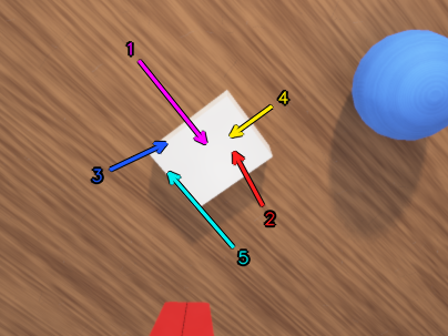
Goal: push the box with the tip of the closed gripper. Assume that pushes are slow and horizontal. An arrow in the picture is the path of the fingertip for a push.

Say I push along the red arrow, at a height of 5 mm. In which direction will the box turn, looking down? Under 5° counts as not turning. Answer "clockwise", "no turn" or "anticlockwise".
anticlockwise
